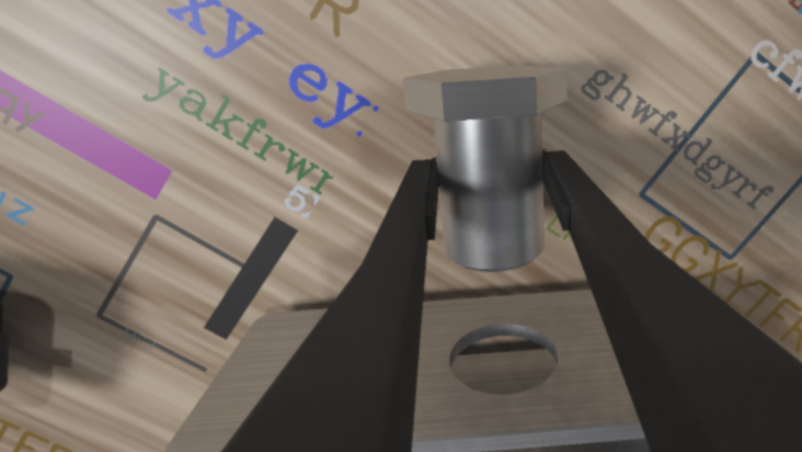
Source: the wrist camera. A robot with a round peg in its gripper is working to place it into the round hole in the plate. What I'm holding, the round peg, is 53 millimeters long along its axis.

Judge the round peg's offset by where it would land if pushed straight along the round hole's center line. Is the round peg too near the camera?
No

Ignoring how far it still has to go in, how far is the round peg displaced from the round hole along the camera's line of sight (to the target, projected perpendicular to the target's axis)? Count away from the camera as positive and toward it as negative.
+9 mm

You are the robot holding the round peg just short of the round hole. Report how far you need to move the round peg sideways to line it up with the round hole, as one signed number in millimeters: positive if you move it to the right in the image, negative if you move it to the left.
+1 mm
